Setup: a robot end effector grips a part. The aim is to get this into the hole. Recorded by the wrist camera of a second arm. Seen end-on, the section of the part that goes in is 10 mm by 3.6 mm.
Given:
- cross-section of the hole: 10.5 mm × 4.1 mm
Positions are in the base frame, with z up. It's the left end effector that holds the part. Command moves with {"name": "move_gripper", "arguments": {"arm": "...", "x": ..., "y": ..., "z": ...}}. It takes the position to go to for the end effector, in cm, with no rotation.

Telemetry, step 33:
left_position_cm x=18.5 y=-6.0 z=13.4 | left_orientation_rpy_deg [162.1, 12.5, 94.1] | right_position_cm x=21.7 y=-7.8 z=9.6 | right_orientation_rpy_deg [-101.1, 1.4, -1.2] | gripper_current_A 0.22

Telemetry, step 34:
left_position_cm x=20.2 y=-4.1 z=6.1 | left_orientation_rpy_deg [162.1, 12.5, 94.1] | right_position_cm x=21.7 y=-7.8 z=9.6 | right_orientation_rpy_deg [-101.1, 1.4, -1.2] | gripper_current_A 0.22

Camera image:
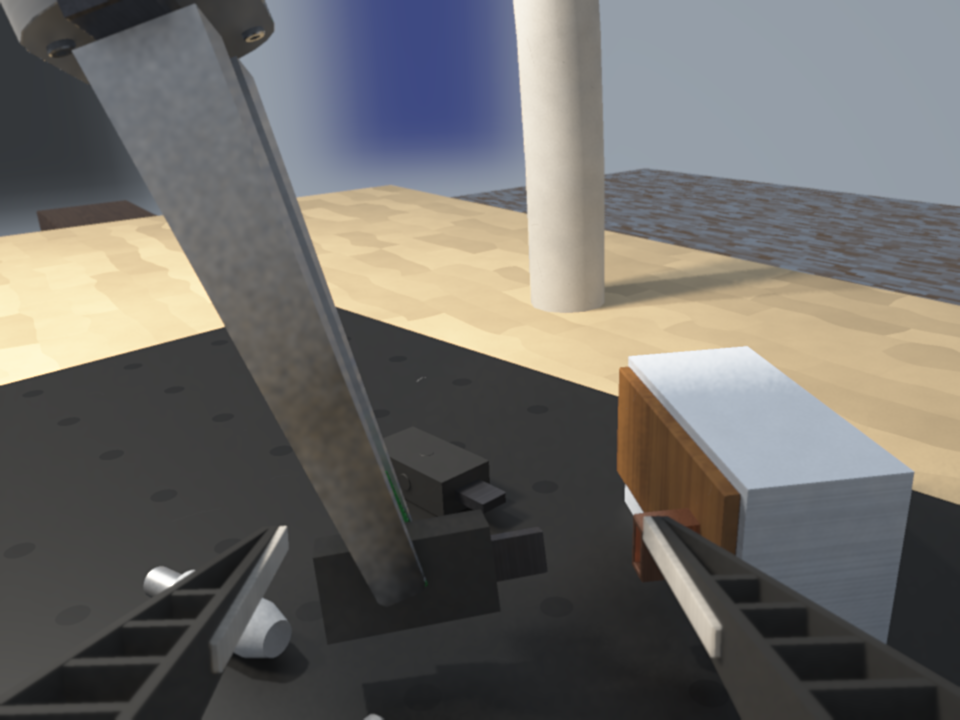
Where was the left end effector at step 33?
x=18.5 y=-6.0 z=13.4

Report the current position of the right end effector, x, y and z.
x=21.7 y=-7.8 z=9.6

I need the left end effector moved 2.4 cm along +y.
{"name": "move_gripper", "arguments": {"arm": "left", "x": 20.2, "y": -1.7, "z": 6.1}}
